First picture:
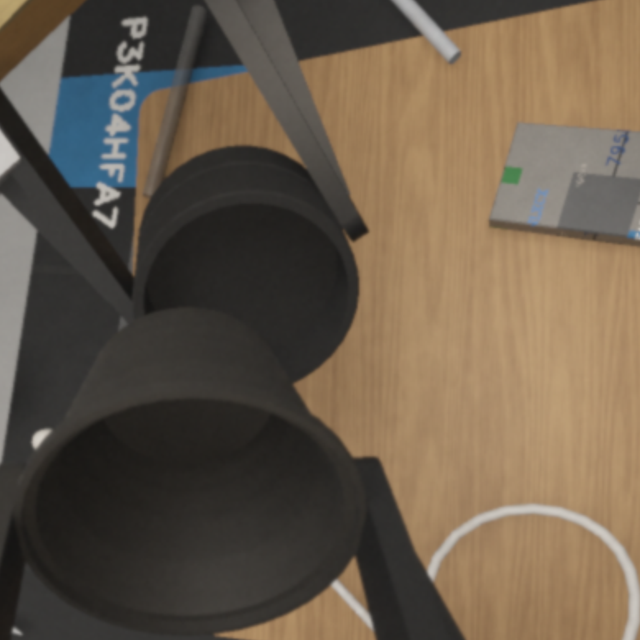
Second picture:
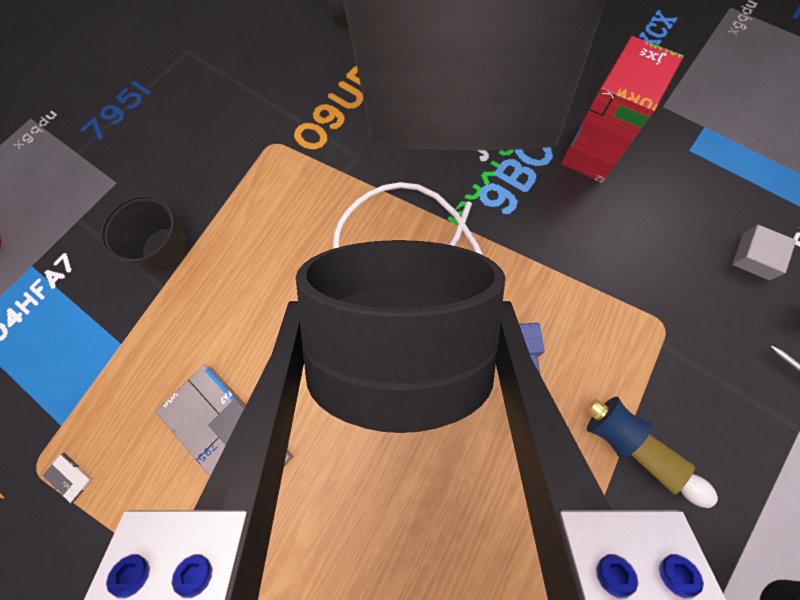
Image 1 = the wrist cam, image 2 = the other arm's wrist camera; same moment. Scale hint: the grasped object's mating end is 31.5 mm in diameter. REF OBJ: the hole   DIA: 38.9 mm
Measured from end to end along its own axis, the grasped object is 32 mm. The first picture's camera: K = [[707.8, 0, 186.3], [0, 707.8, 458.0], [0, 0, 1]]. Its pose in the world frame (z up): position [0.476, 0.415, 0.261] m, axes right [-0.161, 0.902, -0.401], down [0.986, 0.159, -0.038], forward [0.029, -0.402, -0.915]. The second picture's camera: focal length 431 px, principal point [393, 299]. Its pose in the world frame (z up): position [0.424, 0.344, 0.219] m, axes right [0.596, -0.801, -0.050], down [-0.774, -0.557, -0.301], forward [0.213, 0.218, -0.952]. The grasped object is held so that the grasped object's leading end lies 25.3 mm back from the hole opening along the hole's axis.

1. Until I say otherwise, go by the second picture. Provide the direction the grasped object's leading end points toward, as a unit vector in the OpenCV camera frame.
[0.00, 0.92, 0.40]
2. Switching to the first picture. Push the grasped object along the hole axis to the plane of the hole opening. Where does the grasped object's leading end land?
[184, 316]
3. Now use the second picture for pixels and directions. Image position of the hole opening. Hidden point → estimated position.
[400, 268]
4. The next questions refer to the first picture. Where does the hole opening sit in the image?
[245, 304]
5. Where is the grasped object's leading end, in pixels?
[186, 392]
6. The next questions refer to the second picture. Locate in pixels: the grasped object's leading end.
[462, 142]
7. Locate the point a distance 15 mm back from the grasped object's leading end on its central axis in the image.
[468, 44]
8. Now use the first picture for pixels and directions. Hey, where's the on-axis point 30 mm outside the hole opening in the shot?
[259, 396]
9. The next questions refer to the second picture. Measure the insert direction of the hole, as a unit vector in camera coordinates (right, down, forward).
[0.00, 0.91, 0.41]
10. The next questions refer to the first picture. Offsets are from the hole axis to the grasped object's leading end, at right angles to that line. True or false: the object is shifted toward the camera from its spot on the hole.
False
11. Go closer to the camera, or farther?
Closer.
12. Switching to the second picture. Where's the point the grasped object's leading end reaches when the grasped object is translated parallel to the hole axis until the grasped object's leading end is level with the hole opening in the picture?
[454, 277]
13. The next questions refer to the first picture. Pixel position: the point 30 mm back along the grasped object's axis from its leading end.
[190, 524]
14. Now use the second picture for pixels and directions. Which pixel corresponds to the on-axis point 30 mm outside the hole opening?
[401, 113]
